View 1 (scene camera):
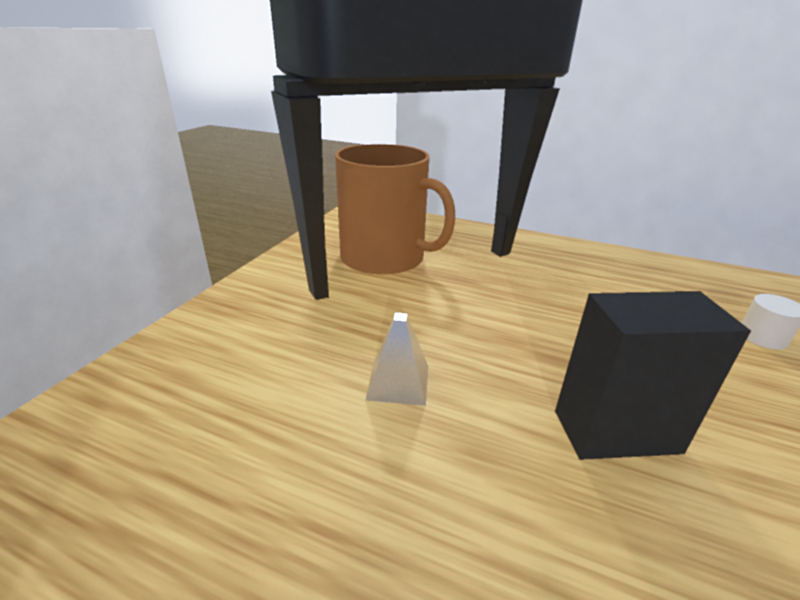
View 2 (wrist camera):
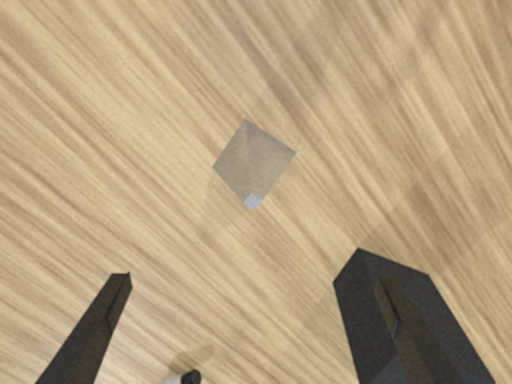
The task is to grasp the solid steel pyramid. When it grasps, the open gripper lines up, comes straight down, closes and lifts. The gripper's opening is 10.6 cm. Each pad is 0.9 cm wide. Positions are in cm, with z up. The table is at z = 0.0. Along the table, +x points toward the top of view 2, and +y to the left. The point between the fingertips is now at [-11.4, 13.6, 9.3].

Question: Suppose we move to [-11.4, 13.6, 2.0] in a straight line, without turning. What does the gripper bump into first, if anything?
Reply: Nothing
